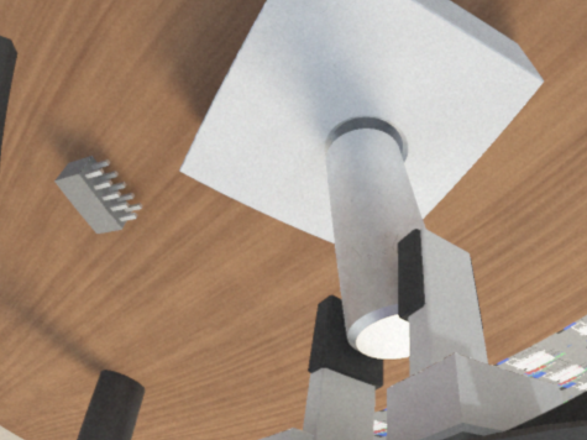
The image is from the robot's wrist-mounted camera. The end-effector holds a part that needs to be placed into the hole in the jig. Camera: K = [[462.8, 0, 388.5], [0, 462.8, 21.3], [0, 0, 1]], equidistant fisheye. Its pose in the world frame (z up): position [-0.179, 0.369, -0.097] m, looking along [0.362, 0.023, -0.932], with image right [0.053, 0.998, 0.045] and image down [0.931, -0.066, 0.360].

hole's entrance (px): (366, 150)
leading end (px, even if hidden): (362, 156)
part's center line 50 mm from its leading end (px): (385, 258)
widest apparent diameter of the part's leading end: 64 px
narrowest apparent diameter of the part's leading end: 49 px
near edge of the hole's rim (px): (366, 119)
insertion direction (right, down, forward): [-0.04, -0.36, 0.93]
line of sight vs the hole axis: 37°
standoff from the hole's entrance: 4 mm
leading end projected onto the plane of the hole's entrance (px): (362, 149)
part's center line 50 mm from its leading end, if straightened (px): (362, 258)
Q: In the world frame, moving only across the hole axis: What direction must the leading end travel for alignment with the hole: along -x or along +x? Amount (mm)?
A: +x, 1 mm
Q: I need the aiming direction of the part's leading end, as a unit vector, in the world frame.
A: [-0.02, -0.13, -0.99]
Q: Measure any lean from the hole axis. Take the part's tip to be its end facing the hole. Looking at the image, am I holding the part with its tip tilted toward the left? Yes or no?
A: Yes
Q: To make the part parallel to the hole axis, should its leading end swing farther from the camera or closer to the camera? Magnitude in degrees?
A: farther, 1°
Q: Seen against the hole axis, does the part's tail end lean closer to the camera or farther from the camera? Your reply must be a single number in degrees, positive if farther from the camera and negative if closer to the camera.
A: 1
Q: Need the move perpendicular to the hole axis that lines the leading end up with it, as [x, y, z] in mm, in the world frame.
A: [0.6, 1.4, 0.0]
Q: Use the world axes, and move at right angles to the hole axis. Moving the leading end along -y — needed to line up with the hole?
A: no
